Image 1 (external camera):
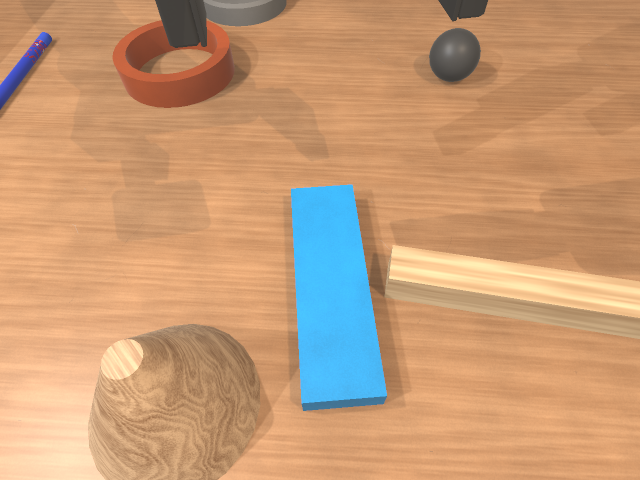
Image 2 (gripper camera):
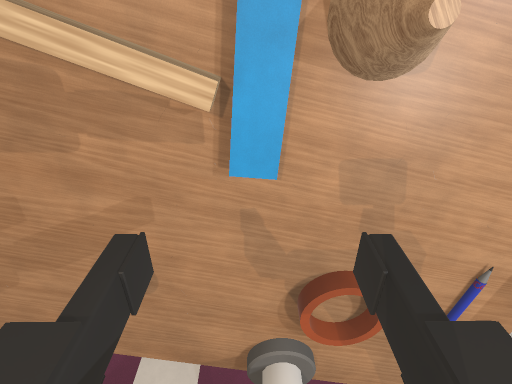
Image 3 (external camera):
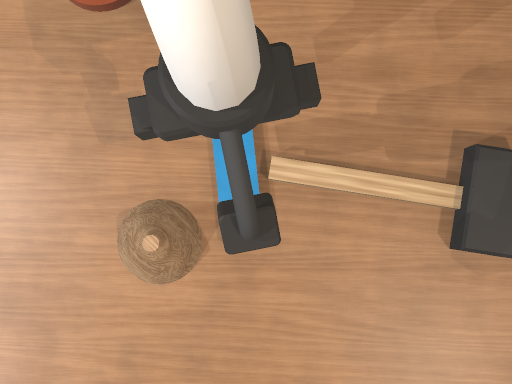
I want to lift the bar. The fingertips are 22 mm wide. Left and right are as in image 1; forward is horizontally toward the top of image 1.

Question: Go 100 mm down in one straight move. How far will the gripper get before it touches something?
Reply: All the way
